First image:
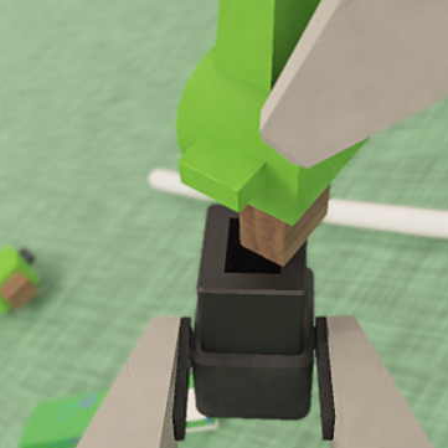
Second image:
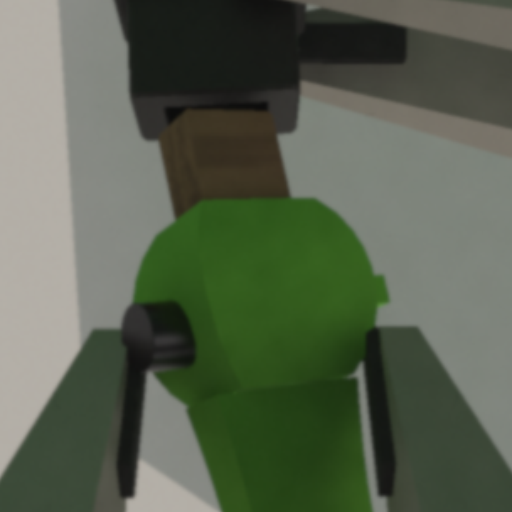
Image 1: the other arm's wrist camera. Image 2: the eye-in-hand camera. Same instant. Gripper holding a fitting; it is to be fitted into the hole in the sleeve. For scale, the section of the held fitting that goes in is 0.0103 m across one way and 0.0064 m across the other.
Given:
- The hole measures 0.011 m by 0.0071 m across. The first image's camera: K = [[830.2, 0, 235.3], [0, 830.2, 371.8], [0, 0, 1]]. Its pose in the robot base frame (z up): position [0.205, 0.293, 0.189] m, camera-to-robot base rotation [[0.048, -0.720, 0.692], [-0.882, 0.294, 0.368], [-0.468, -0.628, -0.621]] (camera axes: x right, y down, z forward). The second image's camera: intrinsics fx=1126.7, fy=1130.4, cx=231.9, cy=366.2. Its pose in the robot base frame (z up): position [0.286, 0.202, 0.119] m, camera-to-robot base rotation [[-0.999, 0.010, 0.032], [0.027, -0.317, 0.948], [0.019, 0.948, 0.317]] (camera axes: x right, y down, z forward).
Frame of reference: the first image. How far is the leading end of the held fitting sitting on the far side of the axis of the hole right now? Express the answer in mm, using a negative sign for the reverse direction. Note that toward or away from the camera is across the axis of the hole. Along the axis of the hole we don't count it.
0.2
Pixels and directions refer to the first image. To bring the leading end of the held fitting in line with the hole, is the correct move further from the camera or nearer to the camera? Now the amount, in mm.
0.2 mm nearer
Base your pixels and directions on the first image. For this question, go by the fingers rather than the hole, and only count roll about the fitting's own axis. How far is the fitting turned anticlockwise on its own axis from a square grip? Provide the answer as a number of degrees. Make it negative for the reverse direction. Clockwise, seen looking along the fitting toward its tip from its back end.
-32
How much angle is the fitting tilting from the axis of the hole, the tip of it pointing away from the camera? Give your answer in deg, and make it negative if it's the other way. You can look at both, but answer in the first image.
9
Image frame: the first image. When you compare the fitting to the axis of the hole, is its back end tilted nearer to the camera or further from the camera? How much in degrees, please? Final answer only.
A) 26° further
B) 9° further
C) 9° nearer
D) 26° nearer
C
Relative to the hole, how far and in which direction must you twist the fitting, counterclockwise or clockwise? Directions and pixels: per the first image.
Twist it 32° counterclockwise.
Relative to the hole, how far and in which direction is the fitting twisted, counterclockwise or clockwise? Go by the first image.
It's twisted 32° clockwise.
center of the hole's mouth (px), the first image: (254, 244)
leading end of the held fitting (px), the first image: (284, 231)
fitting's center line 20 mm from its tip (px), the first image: (288, 103)
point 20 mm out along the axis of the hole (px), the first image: (253, 104)
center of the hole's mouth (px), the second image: (217, 116)
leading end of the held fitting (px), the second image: (214, 122)
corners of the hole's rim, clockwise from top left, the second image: (163, 107), (268, 101), (268, 125), (168, 130)
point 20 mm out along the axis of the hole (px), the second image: (225, 299)
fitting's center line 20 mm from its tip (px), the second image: (254, 308)
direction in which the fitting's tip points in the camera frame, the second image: [-0.21, -0.97, 0.15]
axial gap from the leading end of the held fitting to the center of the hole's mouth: 2.1 mm
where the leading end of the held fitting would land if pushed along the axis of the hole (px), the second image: (213, 103)
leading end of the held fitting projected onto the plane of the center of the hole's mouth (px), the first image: (284, 244)
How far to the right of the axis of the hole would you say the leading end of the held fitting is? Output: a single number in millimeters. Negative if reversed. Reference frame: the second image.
-0.3
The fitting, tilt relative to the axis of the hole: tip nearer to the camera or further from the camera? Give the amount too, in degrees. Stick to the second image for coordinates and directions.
0°
